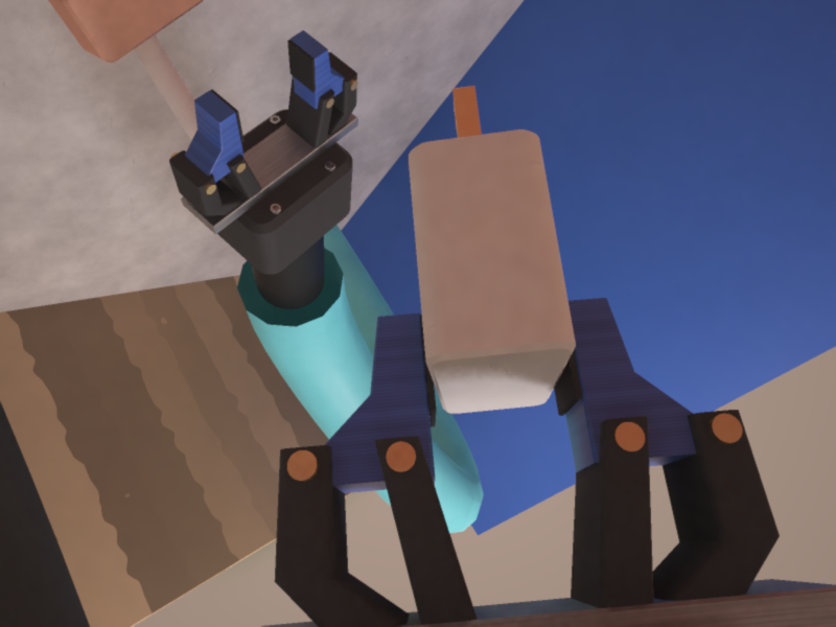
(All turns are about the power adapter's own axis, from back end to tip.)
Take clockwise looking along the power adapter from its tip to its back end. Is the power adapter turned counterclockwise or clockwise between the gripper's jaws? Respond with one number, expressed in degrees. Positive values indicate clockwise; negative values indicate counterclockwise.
+5
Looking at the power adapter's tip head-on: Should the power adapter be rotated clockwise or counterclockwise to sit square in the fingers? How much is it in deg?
5° counterclockwise
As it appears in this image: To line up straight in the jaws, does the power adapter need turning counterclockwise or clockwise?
clockwise
